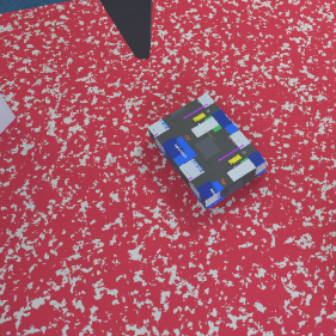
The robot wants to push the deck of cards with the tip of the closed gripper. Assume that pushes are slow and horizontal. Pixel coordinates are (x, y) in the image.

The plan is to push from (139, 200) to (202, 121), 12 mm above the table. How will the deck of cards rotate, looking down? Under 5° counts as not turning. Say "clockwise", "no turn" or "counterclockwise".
clockwise
